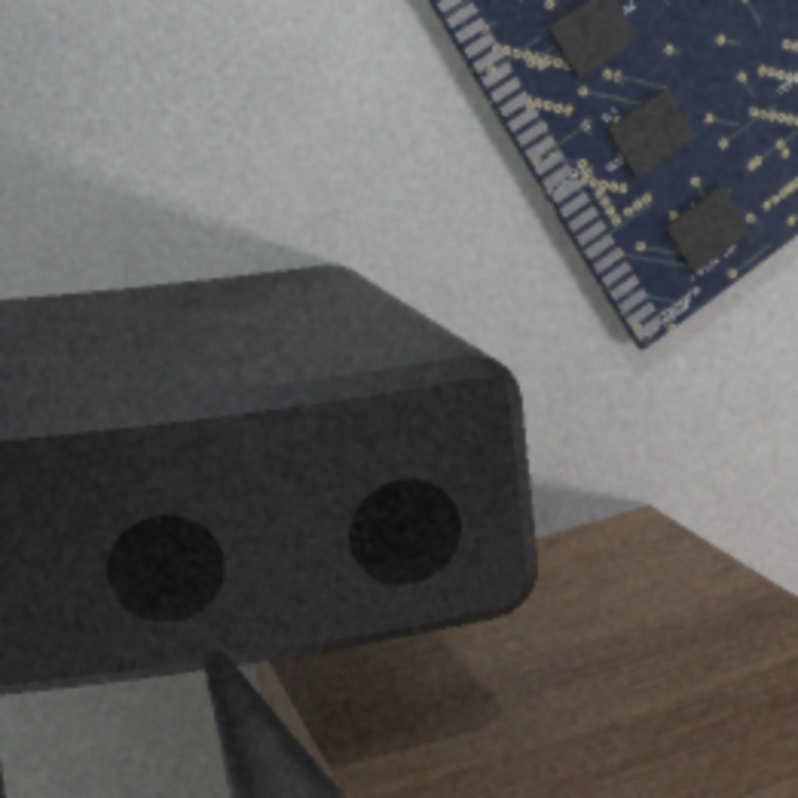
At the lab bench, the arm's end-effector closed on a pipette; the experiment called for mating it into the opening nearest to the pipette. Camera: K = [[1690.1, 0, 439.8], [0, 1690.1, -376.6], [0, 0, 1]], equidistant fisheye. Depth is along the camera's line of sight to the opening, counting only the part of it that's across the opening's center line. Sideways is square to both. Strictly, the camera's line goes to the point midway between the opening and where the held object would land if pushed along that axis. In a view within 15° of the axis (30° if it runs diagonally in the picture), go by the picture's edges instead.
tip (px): [216, 660]
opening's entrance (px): [166, 569]
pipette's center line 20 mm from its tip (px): [272, 778]
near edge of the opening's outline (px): [144, 519]
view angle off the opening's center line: 21 degrees
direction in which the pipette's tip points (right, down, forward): [-0.28, 0.23, 0.93]
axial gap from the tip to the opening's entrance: 22 mm
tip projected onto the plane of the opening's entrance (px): [170, 560]
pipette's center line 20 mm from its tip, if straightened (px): [276, 784]

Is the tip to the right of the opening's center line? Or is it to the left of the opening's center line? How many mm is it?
right, 1 mm

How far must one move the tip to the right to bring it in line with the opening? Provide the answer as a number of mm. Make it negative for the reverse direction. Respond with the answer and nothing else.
-1

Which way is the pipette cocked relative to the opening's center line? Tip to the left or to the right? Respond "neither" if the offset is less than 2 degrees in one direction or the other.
neither

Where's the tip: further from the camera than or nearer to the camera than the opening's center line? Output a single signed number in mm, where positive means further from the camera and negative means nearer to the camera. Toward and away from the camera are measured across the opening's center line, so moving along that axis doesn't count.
-1
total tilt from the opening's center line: 1 degree
